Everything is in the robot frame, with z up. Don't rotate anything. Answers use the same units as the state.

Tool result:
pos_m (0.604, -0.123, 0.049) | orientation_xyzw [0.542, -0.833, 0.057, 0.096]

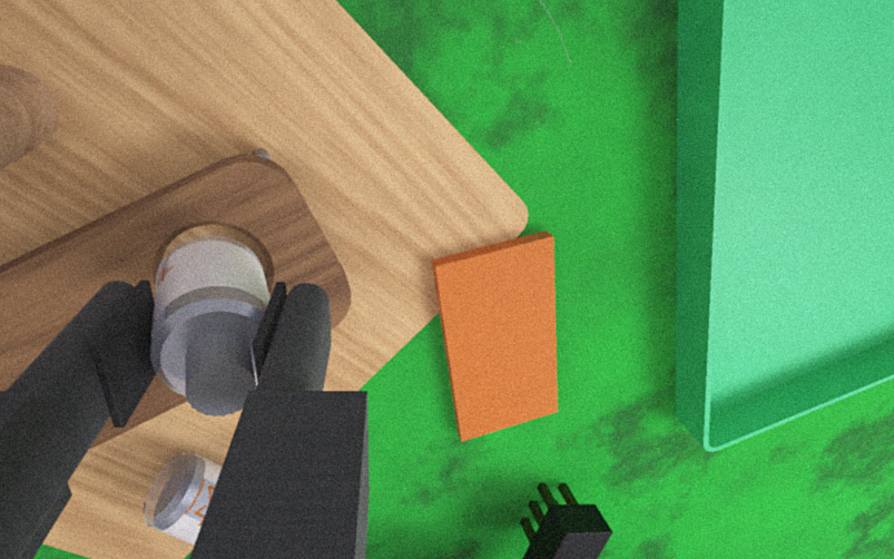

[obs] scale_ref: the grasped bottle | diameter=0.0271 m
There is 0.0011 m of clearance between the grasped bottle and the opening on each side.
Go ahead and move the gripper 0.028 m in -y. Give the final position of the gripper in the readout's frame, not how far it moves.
(0.604, -0.151, 0.049)

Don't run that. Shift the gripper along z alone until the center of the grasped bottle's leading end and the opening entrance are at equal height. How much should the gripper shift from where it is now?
(0.000, 0.000, -0.012)
